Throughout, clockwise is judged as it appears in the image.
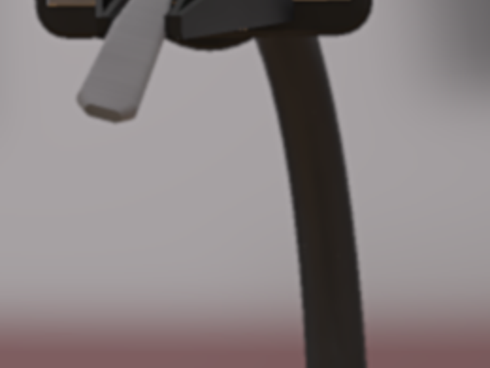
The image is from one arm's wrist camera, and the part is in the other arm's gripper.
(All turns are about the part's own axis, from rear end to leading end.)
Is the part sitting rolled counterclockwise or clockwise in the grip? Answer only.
Clockwise
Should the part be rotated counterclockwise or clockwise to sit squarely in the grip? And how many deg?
Counterclockwise, 15.7°
